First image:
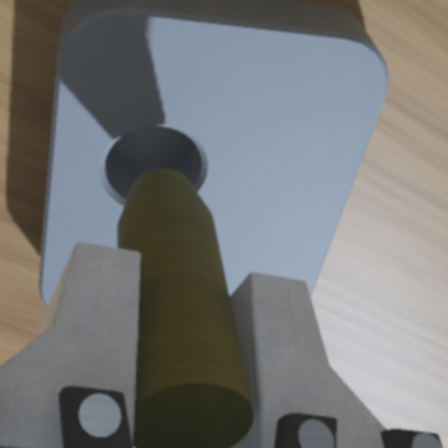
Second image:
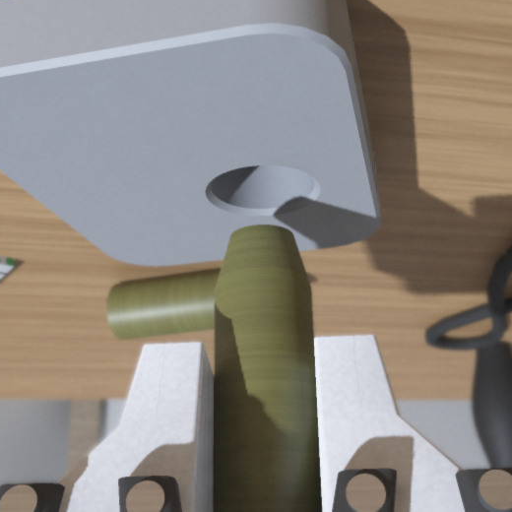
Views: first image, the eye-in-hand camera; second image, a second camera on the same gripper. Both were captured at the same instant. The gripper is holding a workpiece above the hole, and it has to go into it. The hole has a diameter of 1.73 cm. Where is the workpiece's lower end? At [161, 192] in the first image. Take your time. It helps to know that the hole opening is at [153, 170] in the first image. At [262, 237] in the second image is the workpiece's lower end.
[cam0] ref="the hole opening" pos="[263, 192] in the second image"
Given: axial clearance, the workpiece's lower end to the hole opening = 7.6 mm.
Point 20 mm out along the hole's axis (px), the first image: [162, 246]
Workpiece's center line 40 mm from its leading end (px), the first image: [186, 395]
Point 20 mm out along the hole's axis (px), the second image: [266, 308]
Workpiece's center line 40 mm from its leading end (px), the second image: [267, 496]
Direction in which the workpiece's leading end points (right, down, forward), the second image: [-0.03, -0.92, 0.38]
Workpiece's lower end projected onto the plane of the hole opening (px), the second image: [260, 195]
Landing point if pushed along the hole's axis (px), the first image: [158, 166]
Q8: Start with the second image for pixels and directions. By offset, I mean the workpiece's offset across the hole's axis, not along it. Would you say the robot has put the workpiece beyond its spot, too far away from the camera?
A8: Yes
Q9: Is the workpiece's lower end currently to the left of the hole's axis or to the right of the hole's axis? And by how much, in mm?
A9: Left, 0.4 mm
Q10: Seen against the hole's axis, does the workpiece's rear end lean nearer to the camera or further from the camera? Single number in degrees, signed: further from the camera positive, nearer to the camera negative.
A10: -1
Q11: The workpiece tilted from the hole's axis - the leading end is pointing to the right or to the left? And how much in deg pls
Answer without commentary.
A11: 0 degrees
